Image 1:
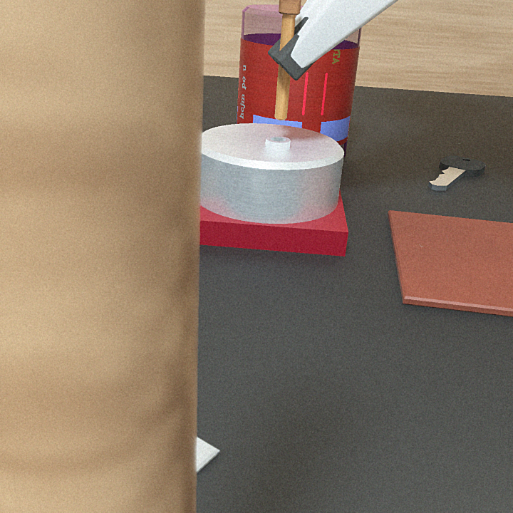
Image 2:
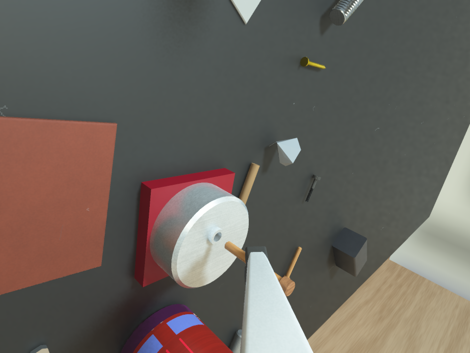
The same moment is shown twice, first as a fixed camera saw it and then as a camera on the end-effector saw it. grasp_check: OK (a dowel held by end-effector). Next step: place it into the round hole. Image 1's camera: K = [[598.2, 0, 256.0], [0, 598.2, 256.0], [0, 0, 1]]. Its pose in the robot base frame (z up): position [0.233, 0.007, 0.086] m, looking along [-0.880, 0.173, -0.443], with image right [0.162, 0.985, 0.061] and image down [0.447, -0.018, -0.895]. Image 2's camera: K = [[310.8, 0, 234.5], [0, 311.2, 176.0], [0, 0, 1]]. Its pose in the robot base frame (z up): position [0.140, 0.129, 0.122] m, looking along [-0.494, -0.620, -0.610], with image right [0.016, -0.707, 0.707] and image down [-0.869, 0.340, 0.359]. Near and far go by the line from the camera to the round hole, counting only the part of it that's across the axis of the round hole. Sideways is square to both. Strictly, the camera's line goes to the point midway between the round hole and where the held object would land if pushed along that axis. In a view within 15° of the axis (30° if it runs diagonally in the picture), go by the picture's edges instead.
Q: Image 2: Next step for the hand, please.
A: It's lined up and straight, so push it straight in.
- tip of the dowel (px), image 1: [280, 119]
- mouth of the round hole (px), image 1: [278, 139]
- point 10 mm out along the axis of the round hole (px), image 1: [280, 109]
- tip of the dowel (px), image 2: [226, 244]
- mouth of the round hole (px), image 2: [217, 237]
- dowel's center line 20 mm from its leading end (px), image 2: [257, 266]
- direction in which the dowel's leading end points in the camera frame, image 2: [-0.71, -0.35, 0.61]
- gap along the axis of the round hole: 6.8 mm
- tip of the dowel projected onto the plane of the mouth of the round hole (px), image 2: [217, 237]
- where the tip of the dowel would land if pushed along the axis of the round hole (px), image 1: [279, 139]
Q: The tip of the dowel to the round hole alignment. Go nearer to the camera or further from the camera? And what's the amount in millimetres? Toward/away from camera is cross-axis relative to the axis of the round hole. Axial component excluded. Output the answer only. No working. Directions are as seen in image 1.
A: 0.2 mm nearer
